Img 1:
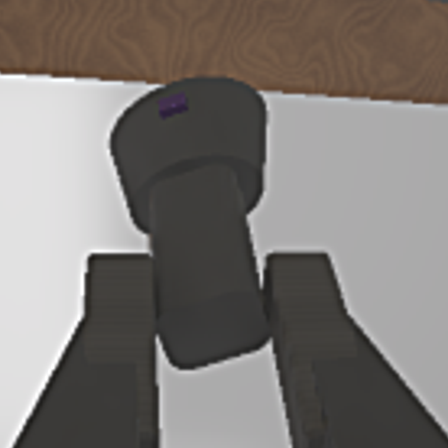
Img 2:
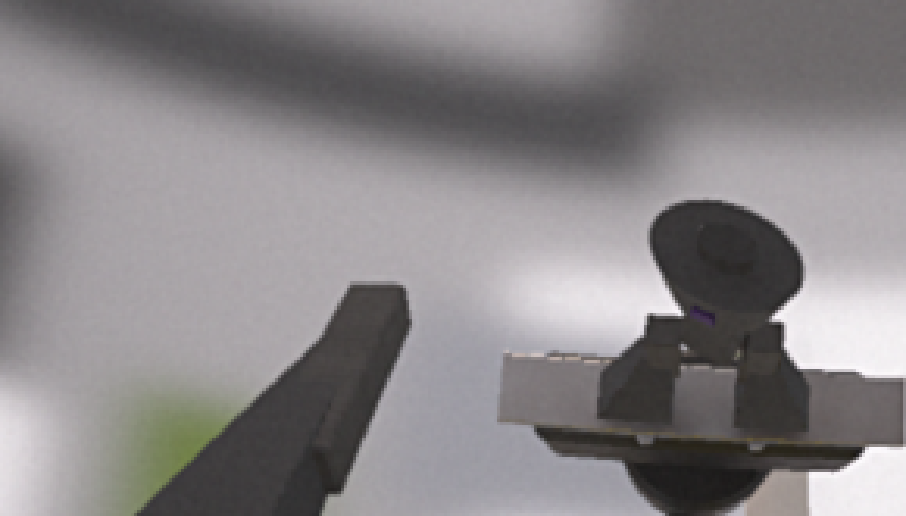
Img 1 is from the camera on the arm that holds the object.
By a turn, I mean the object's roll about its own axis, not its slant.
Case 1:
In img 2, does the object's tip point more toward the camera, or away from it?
toward
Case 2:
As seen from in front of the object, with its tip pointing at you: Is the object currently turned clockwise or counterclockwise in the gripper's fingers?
clockwise
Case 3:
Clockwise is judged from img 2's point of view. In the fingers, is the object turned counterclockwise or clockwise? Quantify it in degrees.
clockwise, 20°
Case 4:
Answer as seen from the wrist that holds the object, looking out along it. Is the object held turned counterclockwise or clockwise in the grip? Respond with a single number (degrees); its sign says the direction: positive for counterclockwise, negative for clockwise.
20
